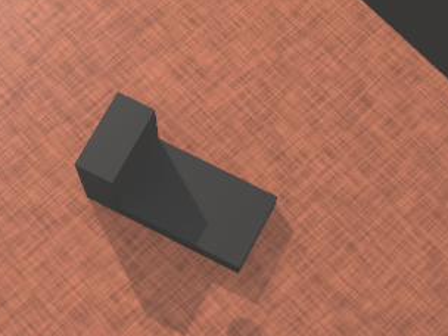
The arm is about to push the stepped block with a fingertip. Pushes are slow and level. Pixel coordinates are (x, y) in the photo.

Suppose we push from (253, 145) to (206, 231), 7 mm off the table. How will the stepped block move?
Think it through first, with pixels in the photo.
In the photo, it goes mostly down.
The center of mass is at (156, 178). Projected to the push's height, it's at (157, 184).
The push's line passes right of the center of mass.
Pushing down, right of the center of mass, turns it clockwise.
Answer: It slides, and turns clockwise by about 40° (seen from above).
